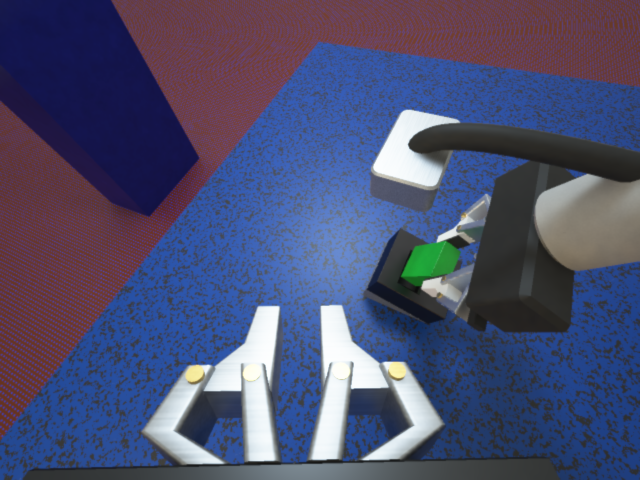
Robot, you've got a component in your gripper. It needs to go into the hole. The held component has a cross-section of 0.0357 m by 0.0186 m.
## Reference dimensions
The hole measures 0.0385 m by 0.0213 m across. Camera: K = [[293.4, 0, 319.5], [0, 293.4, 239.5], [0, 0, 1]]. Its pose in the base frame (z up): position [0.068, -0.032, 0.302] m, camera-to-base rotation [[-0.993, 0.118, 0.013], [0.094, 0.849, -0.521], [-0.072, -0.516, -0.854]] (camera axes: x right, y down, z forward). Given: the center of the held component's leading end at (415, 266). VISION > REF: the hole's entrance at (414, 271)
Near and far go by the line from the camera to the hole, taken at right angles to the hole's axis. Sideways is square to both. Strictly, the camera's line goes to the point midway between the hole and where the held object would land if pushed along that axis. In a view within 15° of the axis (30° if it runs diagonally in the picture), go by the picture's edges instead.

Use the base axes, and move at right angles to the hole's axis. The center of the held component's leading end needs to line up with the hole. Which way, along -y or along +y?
+y
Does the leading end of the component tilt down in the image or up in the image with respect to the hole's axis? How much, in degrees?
Up, 17°
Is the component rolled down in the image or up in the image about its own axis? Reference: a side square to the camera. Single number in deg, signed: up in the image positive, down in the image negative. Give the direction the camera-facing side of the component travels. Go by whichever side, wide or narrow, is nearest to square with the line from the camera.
35
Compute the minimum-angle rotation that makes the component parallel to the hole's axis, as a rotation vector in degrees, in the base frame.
[15, 6, 3]
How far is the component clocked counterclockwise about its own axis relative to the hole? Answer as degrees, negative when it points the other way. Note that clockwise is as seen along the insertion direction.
1
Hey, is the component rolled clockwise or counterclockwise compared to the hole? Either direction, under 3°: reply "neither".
neither
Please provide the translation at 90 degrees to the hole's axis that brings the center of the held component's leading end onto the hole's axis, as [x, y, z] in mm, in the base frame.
[-1.3, 4.3, -1.0]
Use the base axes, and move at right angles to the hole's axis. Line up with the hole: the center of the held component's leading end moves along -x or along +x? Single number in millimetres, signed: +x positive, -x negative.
-1.3
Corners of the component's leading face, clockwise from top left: (414, 246), (428, 255), (415, 285), (400, 276)
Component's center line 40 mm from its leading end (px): (441, 263)
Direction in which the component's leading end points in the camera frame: [-0.29, 0.13, 0.95]
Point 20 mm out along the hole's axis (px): (424, 265)
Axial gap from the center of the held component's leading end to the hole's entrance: 5.4 mm
